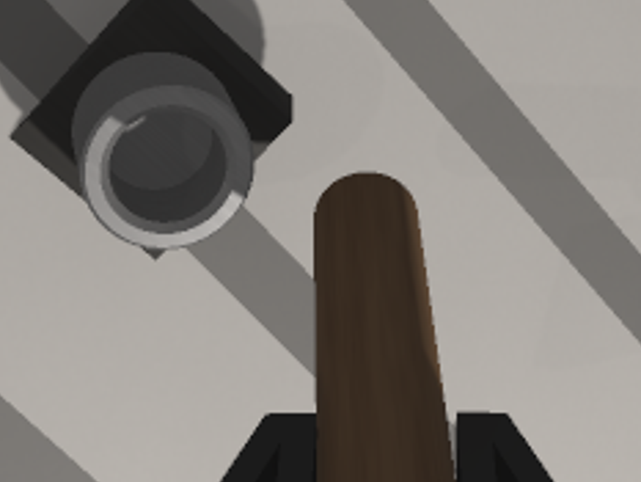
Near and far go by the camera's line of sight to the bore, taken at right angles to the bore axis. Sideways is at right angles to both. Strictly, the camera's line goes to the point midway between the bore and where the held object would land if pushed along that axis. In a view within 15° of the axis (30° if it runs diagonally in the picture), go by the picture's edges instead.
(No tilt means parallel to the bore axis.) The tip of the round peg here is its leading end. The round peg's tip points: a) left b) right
b
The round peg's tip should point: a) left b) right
a
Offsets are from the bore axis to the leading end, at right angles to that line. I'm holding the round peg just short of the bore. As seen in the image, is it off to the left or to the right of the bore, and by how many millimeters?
To the right, 13.9 mm
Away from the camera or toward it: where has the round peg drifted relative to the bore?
Away from it
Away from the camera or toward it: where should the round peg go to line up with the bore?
Toward it
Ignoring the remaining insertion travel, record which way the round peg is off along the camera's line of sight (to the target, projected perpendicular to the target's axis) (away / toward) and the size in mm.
Away, 13.0 mm
